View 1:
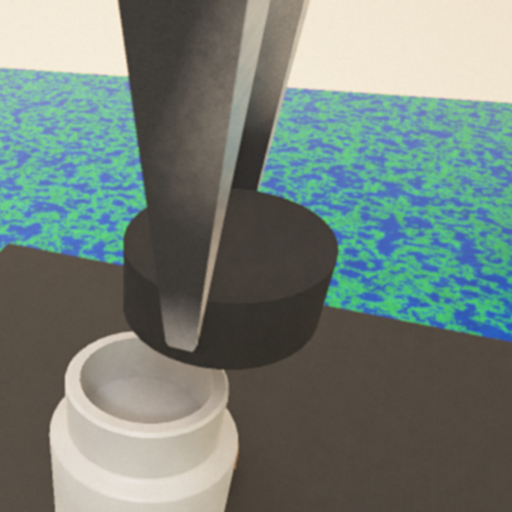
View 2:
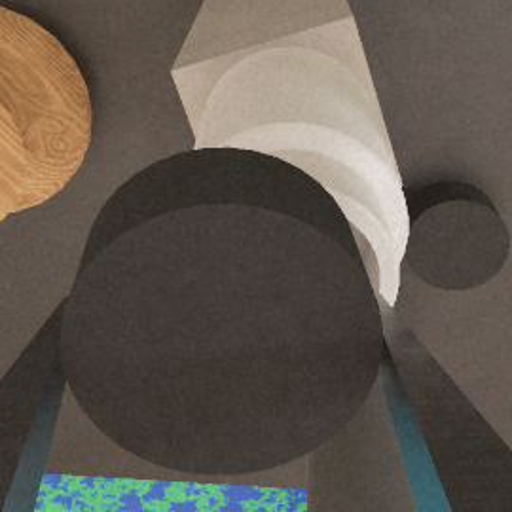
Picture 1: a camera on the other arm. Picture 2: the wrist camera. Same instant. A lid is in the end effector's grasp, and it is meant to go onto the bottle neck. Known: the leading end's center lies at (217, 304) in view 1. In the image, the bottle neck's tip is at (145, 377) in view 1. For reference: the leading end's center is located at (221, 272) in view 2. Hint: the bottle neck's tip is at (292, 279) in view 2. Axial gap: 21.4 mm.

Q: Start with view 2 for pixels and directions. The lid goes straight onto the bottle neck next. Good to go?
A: No. Tilt the lid's back end 5° to the left, pivoting on its leading end. Shift the lid 16 mm to the right and 15 mm further from the camera. Then guide it straight on.
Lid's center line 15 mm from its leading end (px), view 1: (223, 261)
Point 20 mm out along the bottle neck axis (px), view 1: (149, 324)
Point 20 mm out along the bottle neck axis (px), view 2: (294, 336)
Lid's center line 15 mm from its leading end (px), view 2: (221, 320)
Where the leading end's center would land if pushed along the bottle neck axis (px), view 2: (228, 218)
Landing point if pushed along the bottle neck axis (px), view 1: (209, 361)
